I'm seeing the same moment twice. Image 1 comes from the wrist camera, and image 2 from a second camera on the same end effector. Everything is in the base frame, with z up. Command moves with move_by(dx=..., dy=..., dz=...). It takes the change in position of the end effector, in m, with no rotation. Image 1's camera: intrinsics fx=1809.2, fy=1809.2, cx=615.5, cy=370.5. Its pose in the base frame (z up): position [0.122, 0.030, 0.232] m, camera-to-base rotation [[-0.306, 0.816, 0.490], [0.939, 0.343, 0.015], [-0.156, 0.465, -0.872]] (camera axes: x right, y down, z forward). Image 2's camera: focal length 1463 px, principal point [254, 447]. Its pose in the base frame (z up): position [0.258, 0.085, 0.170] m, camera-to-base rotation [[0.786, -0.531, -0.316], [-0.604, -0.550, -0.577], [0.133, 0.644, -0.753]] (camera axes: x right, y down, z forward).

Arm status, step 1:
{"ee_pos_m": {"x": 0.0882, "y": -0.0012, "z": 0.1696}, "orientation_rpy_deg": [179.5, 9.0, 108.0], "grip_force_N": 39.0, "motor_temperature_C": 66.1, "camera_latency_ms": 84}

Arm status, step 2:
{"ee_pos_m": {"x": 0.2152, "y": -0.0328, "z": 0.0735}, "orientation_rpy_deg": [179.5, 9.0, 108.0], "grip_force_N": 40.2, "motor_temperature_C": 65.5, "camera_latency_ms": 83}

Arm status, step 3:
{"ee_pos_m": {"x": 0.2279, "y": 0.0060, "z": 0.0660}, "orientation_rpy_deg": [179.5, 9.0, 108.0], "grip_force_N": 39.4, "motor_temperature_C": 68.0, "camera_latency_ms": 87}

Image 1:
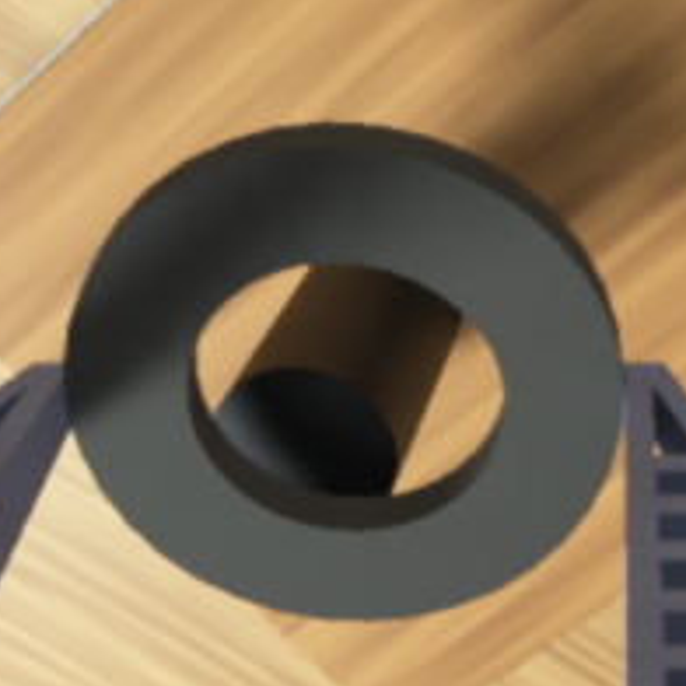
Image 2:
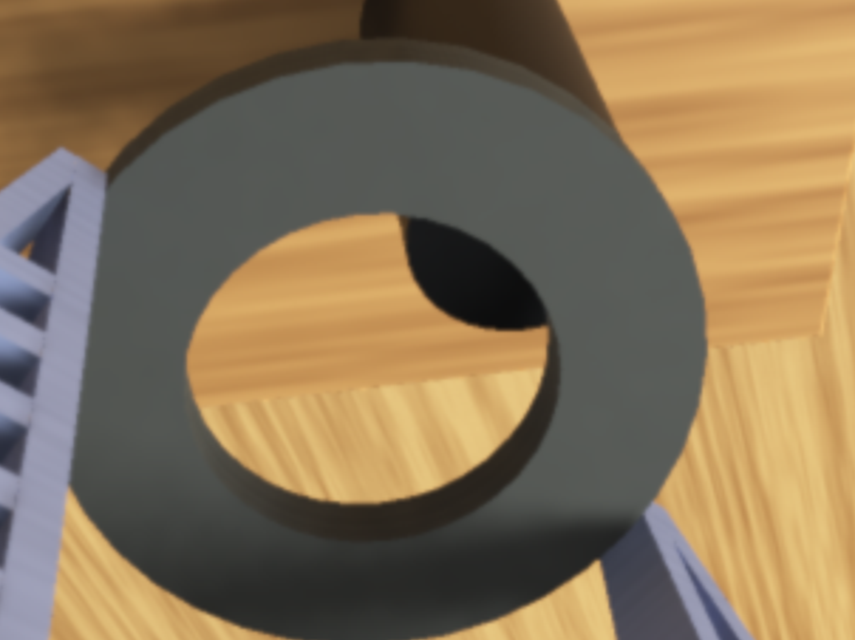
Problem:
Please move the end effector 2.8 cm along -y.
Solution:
move_by(dx=0.0000, dy=-0.0280, dz=0.0000)
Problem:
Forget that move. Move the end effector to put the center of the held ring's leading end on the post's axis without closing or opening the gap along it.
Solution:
move_by(dx=0.0168, dy=-0.0035, dz=0.0015)
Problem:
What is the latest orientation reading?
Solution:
[179.5, 9.0, 108.0]
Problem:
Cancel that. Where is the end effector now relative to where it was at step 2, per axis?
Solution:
{"x": 0.0127, "y": 0.0388, "z": -0.0075}
